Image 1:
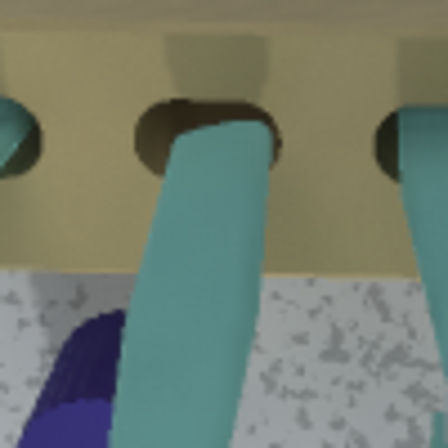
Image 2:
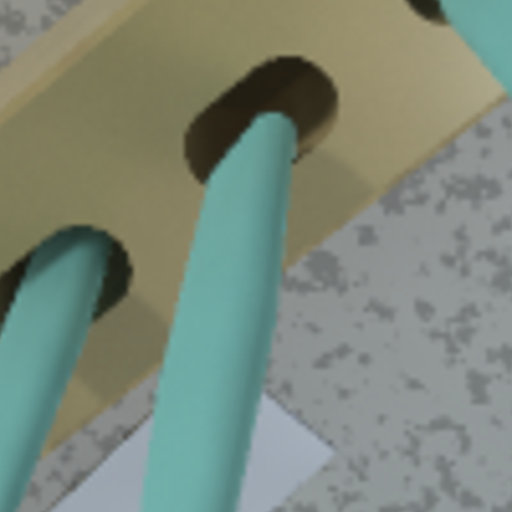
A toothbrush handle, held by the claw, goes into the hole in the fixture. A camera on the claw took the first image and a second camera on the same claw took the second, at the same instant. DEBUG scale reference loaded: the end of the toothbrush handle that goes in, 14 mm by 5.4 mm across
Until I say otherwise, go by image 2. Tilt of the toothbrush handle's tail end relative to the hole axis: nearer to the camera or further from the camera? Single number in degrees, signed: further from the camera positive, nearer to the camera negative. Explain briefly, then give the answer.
If it were straight, the toothbrush handle would be seen about 19° from end-on
It's seen about 21° from end-on
Its tail end leans 21 - 19 = 2° further from the camera, so its leading end points nearer to the camera
So: +2
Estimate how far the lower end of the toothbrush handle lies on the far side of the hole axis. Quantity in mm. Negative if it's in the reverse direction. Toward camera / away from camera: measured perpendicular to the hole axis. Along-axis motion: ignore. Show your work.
Image 2: leading end at x=253, y=148, hole at x=261, y=127
Image 1: leading end at x=223, y=134, hole at x=207, y=141
Let g be the gap along the axis, d the offset away from image 2's camera, and s the offset to the right in image 2
s ≈ -0.8 mm
In image 2 it looks 2.6 mm out along the axis: 0.31 g + 0.95 d + 0.01 s = 2.6
In image 1 it looks -1.7 mm out along the axis: 0.37 g - 0.85 d - 0.37 s = -1.7
Solving: g = 0.5 mm, d = 2.6 mm
So: +2.6
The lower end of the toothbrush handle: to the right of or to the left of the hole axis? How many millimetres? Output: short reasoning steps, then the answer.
Leading end at x=253, y=148, hole at x=261, y=127
Gap along the axis ≈ 0.5 mm
Pushed straight in, it lands at x=253, y=147
Its miss has a component of 6.8 px to the left
Scale that way ≈ 8.1 px/mm
Offset = 6.8 / 8.1 = 0.8 mm
So: left, 0.8 mm
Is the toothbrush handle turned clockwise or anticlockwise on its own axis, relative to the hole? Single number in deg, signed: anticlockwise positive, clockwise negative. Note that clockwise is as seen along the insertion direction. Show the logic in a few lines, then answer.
Across its leading end, its midline runs from x=242, y=140 to x=263, y=156
Matched to the hole, that would run from x=244, y=138 to x=261, y=158
So it's rolled about 12° anticlockwise
So: +12
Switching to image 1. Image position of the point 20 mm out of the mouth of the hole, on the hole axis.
x=188, y=196
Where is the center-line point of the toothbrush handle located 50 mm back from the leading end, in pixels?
x=194, y=303
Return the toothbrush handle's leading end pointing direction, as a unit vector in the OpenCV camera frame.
[-0.01, -0.39, 0.92]
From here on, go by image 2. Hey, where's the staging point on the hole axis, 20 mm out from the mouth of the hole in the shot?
x=258, y=184
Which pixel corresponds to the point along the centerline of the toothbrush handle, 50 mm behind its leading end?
x=219, y=339
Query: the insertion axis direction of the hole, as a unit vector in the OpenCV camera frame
[-0.05, -0.36, 0.93]
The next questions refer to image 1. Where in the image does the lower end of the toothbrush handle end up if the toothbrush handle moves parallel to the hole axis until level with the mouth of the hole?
x=223, y=133
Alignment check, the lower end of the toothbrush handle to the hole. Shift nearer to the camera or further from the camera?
further
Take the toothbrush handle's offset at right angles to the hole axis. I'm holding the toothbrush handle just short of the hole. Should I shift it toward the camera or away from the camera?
I should shift it away from the camera.
